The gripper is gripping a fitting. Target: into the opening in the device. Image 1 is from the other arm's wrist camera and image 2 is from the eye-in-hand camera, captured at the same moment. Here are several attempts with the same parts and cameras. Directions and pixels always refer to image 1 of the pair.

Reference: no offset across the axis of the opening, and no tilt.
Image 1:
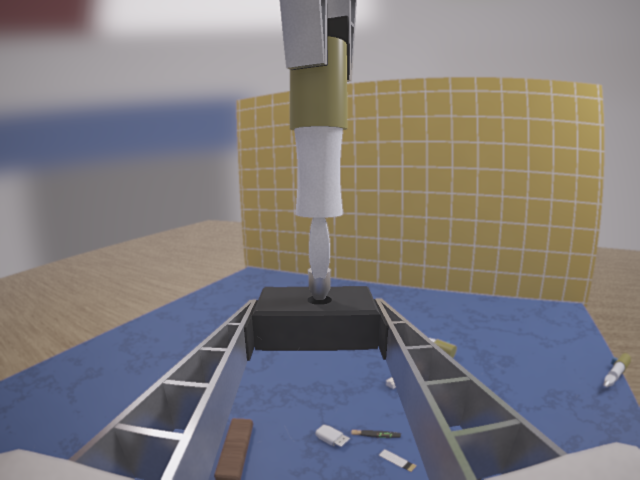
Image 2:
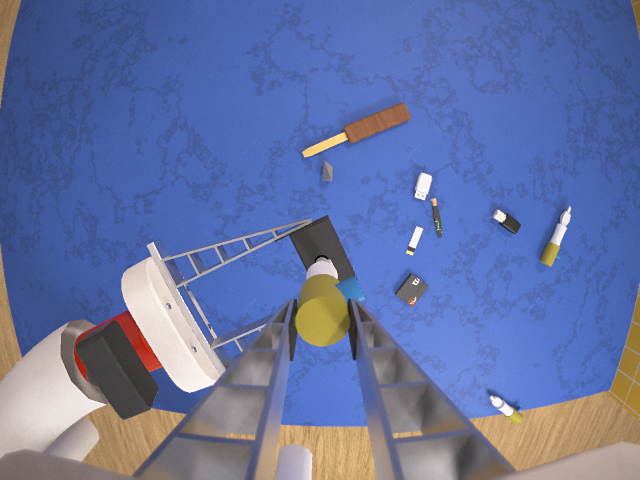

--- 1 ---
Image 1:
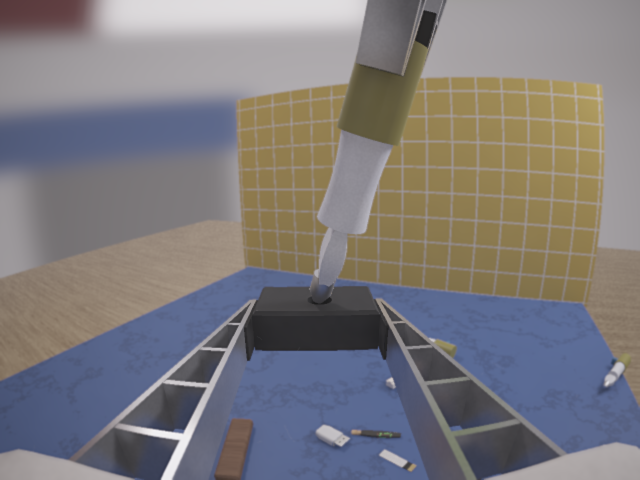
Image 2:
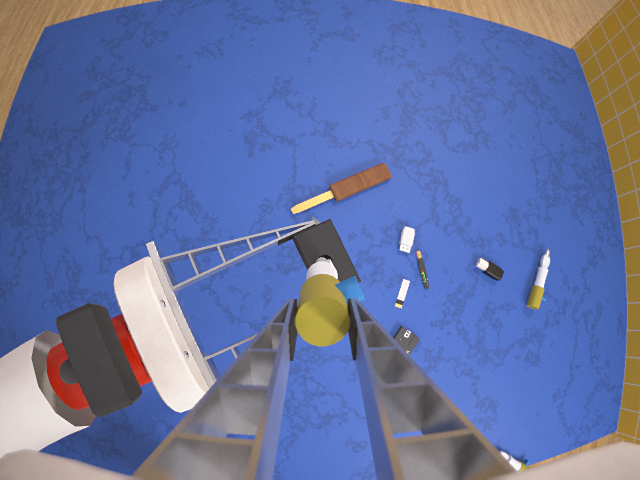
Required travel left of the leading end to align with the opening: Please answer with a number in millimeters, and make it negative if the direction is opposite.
-0.7
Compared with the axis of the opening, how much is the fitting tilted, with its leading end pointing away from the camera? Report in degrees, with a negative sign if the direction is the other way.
12.2
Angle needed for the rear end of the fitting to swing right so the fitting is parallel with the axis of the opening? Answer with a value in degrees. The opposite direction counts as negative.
-14.8
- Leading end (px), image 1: (317, 299)
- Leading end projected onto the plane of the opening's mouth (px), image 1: (317, 302)
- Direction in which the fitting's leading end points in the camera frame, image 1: [-0.25, 0.88, 0.41]

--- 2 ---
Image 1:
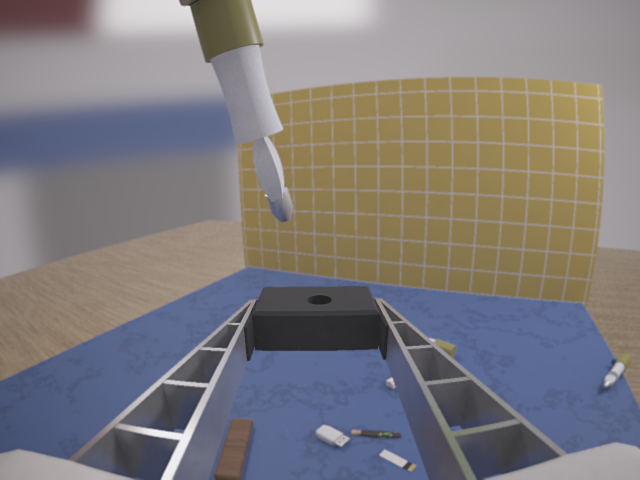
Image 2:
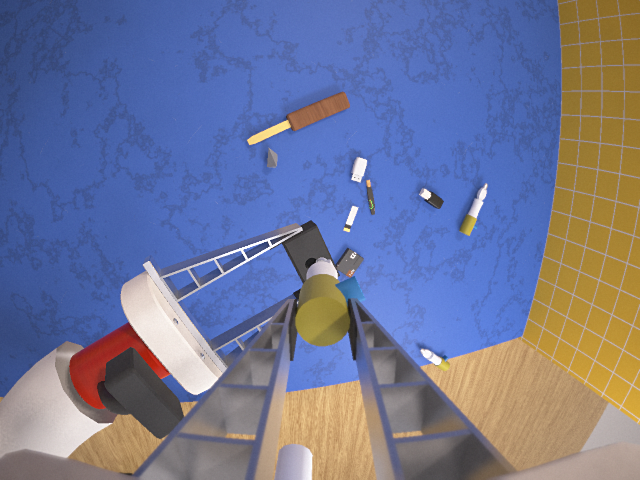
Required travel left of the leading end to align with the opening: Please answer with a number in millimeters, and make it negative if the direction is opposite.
-12.4
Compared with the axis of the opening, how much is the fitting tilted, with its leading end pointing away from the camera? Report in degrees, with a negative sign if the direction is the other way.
12.5
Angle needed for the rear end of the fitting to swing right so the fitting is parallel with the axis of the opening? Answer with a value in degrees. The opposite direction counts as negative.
14.7
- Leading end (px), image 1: (285, 219)
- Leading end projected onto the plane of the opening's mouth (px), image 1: (287, 296)
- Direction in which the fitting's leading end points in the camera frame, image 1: [0.25, 0.87, 0.43]
